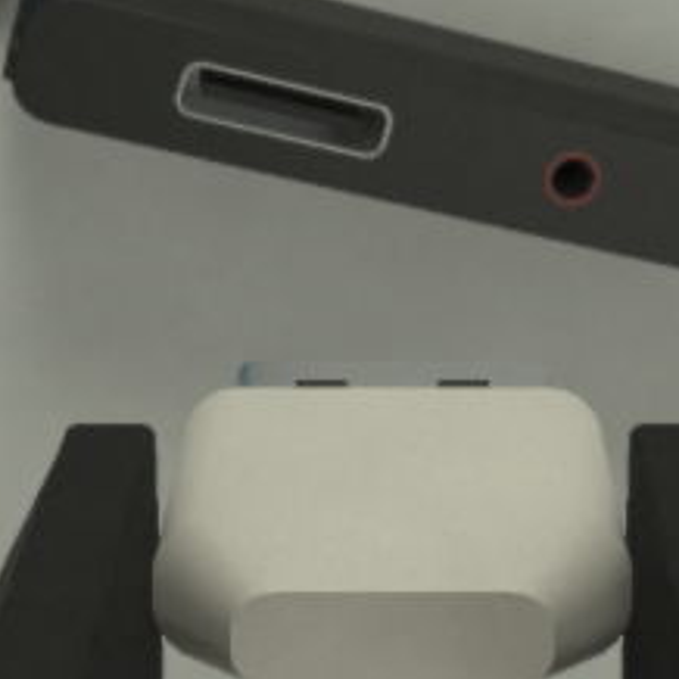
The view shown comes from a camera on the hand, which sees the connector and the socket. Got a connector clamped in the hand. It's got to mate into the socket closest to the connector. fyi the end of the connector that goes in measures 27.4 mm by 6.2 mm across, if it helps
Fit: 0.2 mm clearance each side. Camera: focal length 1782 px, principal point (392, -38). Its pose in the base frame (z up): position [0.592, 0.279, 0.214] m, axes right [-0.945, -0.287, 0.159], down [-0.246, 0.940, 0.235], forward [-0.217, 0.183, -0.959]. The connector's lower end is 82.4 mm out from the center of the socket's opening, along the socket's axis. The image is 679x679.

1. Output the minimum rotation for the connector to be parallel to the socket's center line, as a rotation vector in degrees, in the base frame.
[2, -9, 0]

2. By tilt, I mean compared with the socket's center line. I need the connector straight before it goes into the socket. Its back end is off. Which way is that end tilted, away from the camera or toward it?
Toward the camera.
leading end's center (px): (392, 392)

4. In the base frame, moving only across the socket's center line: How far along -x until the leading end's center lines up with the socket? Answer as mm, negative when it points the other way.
-1
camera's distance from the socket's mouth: 23.7 cm

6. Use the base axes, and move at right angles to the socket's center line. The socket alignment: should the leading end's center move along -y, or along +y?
+y

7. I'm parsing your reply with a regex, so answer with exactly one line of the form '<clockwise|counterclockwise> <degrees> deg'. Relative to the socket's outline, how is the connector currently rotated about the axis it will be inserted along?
counterclockwise 17 deg
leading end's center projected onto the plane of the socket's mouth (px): (293, 101)

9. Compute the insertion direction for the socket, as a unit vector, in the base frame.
[0.00, 0.00, -1.00]

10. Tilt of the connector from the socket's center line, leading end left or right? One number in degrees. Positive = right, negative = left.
9

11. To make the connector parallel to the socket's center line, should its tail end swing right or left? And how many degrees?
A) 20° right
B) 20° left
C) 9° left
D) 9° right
D
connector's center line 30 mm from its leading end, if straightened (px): (459, 588)
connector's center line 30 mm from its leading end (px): (392, 586)
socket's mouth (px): (285, 110)

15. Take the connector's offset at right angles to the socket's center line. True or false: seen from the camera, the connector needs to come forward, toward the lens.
False

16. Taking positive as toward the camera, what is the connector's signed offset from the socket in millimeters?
+1 mm
